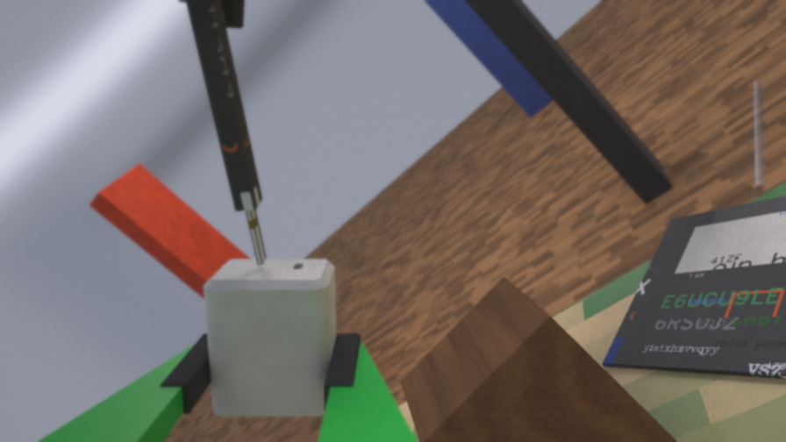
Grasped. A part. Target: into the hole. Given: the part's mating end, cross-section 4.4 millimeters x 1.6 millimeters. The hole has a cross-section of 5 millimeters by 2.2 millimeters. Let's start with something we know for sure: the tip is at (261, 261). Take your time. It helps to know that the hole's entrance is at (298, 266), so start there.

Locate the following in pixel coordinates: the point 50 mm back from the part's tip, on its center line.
(213, 46)
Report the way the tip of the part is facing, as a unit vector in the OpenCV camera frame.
[0.10, 0.90, 0.43]
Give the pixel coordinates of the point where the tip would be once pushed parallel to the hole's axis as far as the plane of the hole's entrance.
(262, 268)
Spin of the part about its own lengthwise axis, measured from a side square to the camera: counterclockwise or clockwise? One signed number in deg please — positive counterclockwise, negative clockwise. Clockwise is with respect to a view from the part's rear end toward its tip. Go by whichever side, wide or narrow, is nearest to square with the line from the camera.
-18.2
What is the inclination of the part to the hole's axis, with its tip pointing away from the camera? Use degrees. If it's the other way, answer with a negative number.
11.1
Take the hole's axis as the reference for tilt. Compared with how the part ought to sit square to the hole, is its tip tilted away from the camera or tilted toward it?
Away from the camera
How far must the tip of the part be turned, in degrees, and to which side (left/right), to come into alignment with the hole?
8.0 degrees, left
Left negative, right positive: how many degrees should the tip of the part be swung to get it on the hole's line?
-8.0°
